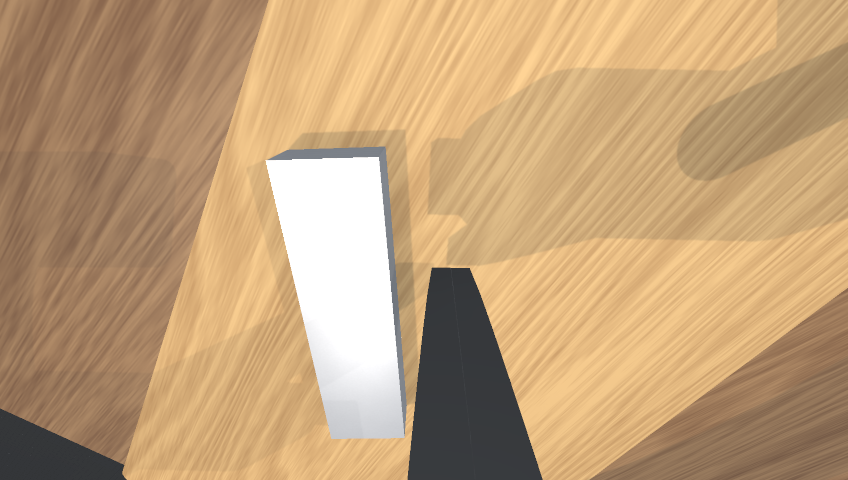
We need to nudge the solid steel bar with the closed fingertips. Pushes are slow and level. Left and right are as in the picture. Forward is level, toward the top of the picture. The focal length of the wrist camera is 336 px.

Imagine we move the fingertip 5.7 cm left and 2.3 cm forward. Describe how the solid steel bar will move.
It slides, and turns counterclockwise by about 30° (seen from above).
